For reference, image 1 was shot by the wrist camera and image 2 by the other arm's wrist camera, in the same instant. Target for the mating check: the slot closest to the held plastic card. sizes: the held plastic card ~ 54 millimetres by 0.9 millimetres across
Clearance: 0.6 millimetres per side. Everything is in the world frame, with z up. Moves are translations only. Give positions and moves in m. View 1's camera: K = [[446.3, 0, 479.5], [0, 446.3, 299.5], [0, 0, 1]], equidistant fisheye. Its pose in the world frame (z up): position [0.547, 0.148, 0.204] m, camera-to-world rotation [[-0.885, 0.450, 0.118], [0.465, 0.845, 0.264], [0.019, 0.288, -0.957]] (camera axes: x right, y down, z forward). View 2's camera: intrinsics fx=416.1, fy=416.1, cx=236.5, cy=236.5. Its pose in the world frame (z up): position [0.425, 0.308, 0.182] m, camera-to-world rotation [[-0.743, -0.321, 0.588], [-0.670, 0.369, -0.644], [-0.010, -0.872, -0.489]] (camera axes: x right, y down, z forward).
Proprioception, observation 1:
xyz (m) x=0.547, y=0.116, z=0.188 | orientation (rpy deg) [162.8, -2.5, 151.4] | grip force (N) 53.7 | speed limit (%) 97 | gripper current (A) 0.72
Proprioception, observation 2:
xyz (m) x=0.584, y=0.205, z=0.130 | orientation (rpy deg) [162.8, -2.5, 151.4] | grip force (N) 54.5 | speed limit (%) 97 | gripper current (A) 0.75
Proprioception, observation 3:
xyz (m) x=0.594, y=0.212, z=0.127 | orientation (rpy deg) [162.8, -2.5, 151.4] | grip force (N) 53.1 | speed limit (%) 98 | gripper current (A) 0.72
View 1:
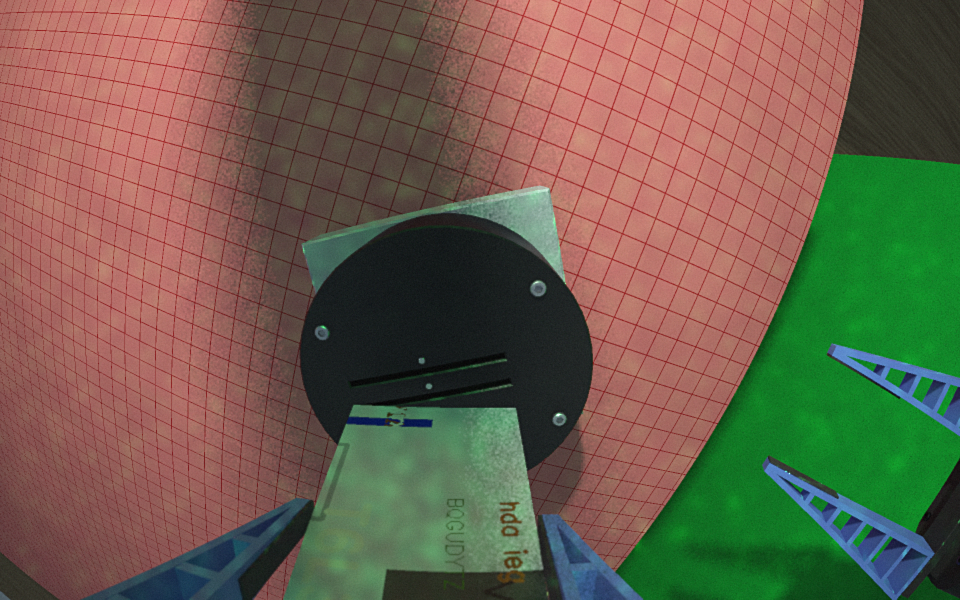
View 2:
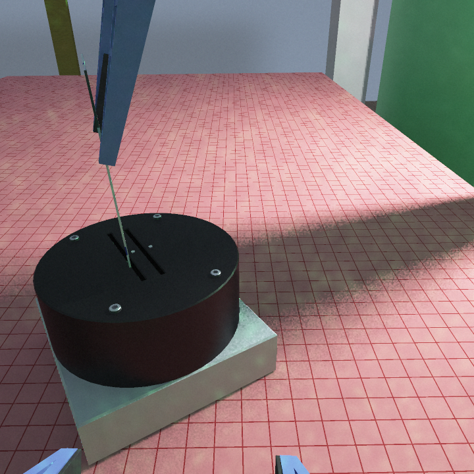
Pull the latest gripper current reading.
0.72 A
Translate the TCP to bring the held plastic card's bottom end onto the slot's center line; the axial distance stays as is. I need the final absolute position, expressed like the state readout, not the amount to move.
x=0.595, y=0.212, z=0.127
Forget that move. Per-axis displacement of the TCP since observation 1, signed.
x=0.047, y=0.096, z=-0.061
